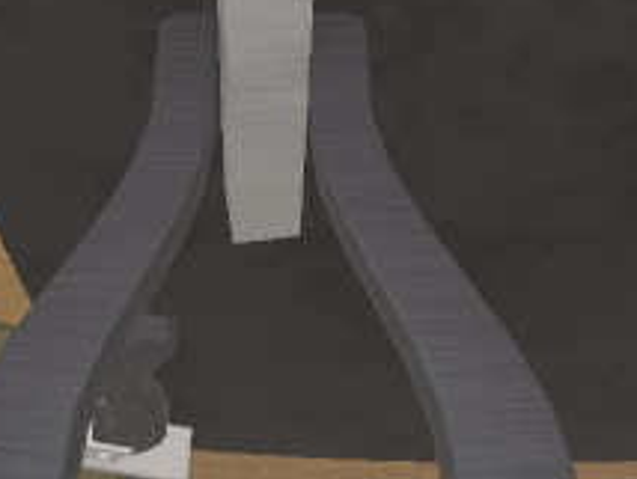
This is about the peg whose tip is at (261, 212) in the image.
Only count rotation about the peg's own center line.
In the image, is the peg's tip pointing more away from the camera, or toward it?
Away
